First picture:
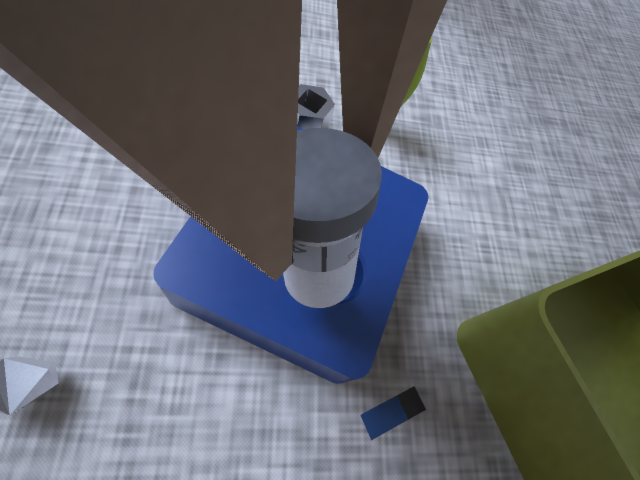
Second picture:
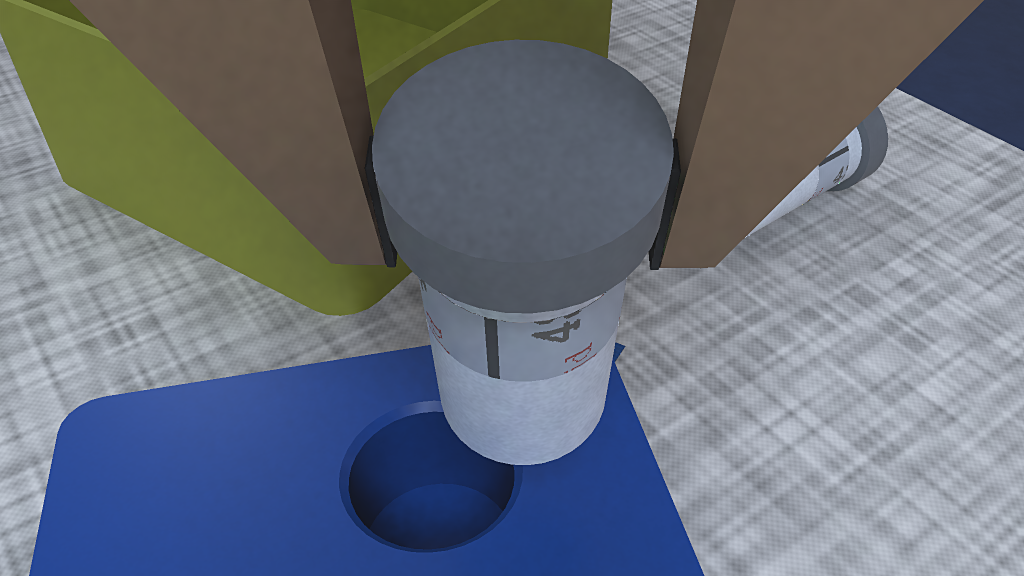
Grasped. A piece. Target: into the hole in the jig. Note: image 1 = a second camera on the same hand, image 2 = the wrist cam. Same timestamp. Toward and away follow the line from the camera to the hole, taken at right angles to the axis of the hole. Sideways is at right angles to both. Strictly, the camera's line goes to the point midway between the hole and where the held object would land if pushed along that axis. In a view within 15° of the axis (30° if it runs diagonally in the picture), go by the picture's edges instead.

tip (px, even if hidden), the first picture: x=319, y=276
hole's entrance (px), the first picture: x=332, y=268
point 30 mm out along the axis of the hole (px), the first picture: x=350, y=240
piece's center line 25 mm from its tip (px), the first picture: x=318, y=238
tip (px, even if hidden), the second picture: x=523, y=390
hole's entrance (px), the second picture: x=431, y=470
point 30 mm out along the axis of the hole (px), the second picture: x=418, y=348
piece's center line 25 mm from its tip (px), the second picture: x=523, y=300
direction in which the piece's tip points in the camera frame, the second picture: [0.00, 0.55, 0.84]
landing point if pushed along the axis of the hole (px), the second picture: x=521, y=477
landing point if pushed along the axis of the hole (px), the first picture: x=309, y=293
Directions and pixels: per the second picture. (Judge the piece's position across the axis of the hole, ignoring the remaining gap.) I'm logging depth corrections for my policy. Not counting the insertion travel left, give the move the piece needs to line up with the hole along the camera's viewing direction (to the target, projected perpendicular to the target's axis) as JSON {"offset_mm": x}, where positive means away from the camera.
{"offset_mm": 2.4}
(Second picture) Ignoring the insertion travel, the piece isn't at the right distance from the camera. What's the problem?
It's too close to the camera.
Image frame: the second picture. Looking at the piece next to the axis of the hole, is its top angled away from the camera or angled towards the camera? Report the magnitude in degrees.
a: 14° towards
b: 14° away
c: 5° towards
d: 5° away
a
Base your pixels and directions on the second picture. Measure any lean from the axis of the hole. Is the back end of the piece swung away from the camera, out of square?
No
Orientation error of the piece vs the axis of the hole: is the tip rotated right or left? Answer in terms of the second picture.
right
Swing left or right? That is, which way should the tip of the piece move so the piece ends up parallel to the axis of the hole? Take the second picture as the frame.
left
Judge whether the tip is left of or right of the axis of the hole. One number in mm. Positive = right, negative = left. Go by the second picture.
15.2
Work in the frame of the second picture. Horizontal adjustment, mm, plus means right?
-15.2 mm
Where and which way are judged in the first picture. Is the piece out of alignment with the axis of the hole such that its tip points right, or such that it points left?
right
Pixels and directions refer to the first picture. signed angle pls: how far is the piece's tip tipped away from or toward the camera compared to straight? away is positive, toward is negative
-2°
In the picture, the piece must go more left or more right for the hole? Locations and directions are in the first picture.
More right
